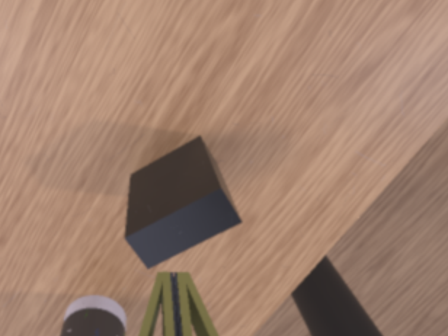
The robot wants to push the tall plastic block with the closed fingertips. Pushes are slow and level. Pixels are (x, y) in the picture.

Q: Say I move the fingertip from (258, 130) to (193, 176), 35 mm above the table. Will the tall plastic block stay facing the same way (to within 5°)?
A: Yes.
